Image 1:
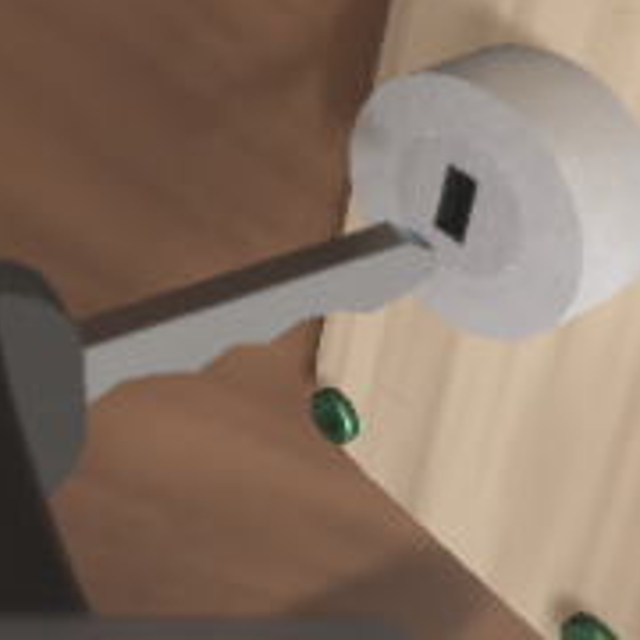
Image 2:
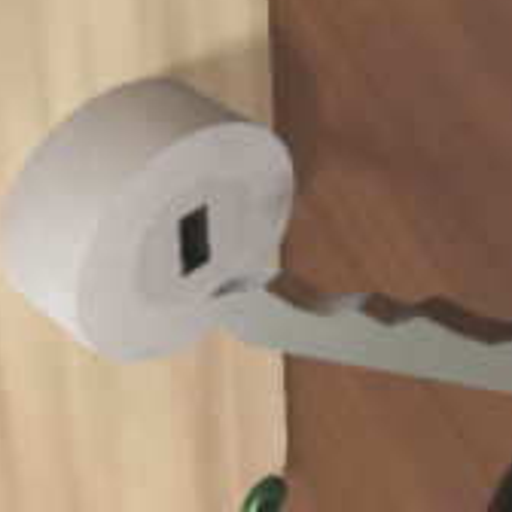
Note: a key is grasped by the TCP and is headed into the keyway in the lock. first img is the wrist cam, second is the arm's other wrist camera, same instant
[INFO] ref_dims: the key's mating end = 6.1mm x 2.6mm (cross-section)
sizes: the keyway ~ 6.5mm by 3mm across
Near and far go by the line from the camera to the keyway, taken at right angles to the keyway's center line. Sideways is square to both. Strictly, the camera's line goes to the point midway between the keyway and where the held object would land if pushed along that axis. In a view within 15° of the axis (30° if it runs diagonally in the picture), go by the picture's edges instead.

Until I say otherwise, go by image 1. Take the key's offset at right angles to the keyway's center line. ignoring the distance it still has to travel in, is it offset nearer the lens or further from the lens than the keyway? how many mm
nearer the lens, 2 mm

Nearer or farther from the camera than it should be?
nearer

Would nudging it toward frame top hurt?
No

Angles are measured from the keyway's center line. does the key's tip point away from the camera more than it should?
no
